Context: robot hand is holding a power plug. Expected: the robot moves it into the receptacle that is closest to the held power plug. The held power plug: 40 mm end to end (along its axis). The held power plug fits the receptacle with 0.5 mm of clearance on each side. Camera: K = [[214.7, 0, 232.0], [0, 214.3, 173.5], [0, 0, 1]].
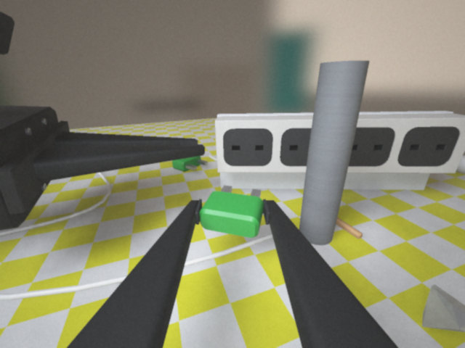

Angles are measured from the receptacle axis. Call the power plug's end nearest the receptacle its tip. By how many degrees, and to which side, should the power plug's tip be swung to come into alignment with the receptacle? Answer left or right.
11.9 degrees, left

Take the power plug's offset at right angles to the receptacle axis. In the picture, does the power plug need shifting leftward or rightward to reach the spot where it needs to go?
It needs shifting rightward.

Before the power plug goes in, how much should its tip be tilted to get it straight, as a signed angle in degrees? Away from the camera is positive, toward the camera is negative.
+5.5°

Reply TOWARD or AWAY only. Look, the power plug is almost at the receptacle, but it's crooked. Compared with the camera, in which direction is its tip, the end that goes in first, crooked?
TOWARD

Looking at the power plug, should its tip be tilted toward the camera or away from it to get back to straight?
away

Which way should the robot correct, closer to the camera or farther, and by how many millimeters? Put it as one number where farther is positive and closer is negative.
-16.6 mm
